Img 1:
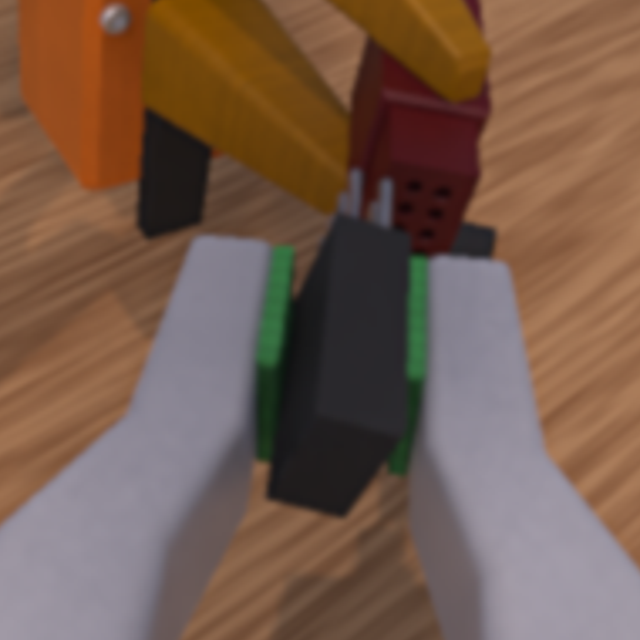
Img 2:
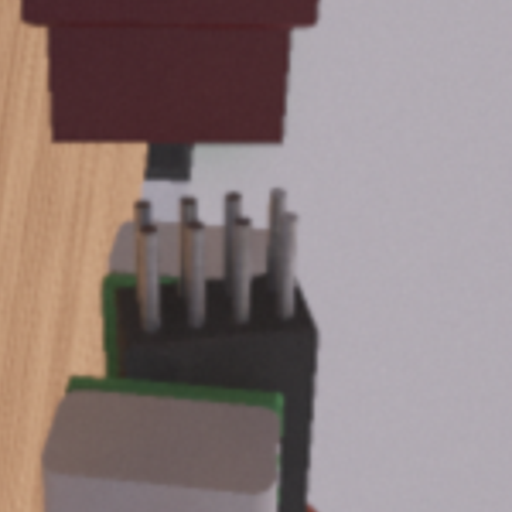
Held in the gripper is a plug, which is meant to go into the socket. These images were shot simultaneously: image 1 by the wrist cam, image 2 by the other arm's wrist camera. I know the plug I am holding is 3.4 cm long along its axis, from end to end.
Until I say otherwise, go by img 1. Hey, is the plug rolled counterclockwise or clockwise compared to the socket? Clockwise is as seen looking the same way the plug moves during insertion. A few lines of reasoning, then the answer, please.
Across its tip, its midline runs from (334, 206) to (373, 218)
Matched to the socket, that would run from (333, 208) to (374, 217)
So it's rolled about 8° clockwise
Answer: Clockwise

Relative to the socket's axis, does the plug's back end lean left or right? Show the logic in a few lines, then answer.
Tip at (354, 212)
30 mm back along its center line: (335, 432)
If it were straight, that would be at (344, 439)
The difference has a component of 9.5 px left
At about 10.96 px/mm, that's 9.5 / 10.96 = 0.9 mm
Its back end leans asin(0.9 / 30) = 2° that way, so its tip points right
Answer: Left

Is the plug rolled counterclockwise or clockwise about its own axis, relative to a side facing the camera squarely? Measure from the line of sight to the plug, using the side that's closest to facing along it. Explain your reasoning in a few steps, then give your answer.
Across its tip, its midline runs from (334, 206) to (373, 218)
Square to the camera, that would run from (333, 211) to (375, 214)
So it's rolled about 17° clockwise
Answer: Clockwise

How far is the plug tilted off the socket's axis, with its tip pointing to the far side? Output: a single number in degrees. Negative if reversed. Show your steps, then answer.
If it were straight, the plug would be seen about 44° from end-on
It's seen about 42° from end-on
Its back end leans 44 - 42 = 2° to the near side, so its tip points to the far side
Answer: +2

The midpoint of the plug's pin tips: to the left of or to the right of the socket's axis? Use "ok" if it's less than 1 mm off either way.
Left

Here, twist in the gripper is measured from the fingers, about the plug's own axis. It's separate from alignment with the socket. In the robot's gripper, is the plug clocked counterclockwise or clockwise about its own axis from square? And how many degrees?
17° clockwise

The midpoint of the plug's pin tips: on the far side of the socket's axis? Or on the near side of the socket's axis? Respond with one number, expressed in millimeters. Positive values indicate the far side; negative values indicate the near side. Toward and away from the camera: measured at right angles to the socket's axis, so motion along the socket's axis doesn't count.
-5.4

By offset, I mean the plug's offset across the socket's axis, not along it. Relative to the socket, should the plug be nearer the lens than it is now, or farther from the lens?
Farther
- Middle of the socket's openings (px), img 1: (416, 223)
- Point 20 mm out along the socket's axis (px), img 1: (418, 356)
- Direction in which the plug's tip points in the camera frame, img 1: [0.07, -0.70, 0.71]
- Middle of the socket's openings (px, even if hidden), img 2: (166, 110)
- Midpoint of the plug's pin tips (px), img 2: (215, 210)
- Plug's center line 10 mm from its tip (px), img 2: (213, 317)
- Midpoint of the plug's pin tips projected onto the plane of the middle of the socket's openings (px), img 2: (217, 165)
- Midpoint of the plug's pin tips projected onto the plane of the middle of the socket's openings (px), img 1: (355, 188)

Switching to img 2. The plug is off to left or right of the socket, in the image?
Right
